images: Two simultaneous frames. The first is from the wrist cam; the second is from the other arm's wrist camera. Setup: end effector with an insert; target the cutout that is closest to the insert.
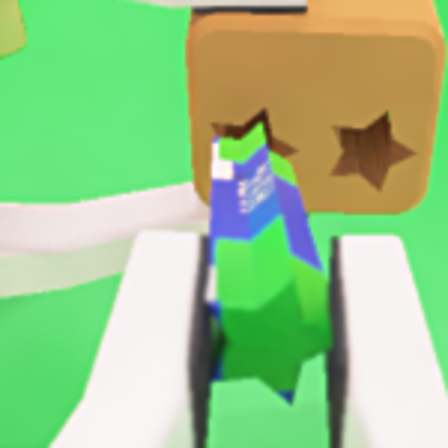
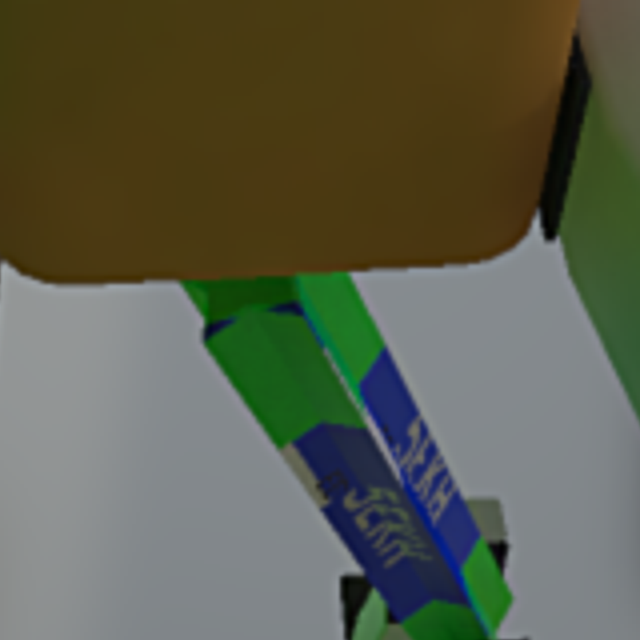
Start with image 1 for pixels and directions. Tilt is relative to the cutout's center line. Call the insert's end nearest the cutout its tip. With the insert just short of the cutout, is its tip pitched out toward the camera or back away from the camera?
Back away from the camera
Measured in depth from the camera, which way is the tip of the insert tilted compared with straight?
Away from the camera
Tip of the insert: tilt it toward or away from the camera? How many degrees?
Toward, 19°
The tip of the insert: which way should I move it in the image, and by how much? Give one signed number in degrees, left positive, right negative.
-2°
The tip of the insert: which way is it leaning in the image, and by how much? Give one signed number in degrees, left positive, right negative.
2°
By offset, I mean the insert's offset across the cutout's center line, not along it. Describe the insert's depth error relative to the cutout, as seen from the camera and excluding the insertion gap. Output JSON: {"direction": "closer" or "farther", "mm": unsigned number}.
{"direction": "closer", "mm": 3.7}
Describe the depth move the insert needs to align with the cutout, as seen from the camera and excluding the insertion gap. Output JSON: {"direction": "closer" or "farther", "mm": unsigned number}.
{"direction": "farther", "mm": 3.7}
